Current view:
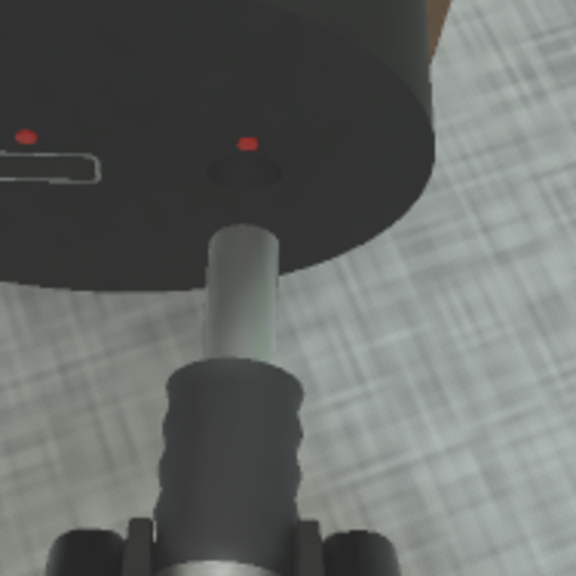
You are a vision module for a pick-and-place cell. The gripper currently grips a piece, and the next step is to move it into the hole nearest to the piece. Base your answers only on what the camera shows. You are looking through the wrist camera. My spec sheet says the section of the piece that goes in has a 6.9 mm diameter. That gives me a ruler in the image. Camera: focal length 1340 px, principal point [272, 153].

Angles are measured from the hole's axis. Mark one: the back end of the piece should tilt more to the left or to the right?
right
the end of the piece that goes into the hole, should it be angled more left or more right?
left
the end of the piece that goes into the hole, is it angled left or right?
right
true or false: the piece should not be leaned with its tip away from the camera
true
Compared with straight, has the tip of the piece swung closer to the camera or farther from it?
farther
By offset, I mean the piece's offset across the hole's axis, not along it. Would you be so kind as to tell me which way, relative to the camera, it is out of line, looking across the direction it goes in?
Toward the camera
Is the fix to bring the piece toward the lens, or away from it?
Away from the lens, 2.4 mm.
